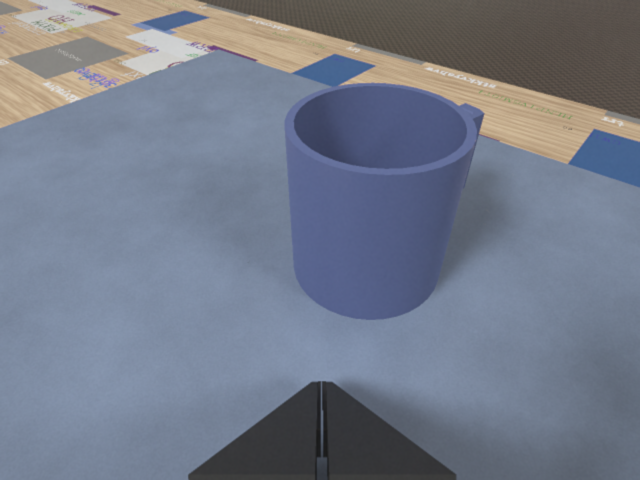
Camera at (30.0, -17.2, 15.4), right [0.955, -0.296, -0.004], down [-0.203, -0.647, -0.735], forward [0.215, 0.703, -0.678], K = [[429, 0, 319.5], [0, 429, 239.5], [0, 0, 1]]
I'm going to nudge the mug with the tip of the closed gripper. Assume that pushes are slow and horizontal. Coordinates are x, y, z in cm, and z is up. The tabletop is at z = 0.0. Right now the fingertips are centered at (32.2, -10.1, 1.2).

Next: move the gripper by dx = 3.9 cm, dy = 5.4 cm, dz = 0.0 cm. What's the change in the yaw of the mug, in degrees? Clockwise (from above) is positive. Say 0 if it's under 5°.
0
